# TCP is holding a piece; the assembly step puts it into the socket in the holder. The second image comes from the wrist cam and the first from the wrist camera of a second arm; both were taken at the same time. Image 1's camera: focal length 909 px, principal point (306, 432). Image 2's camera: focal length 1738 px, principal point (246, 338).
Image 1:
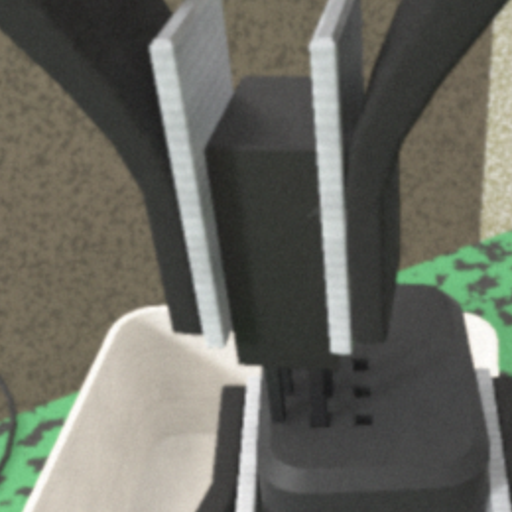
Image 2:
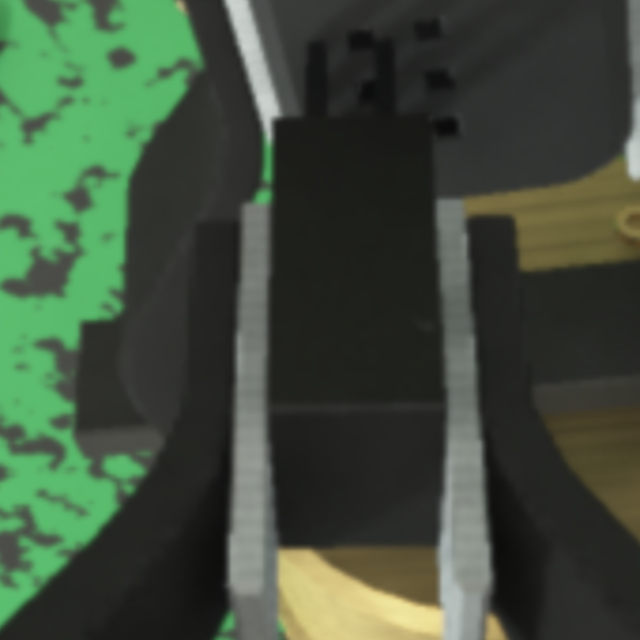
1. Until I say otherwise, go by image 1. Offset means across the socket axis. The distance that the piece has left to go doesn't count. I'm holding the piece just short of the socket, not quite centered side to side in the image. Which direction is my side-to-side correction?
Rightward.
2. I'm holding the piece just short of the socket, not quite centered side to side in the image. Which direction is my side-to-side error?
Leftward.
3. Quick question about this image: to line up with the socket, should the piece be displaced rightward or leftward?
It should be displaced rightward.
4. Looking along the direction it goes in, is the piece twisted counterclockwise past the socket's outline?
No.
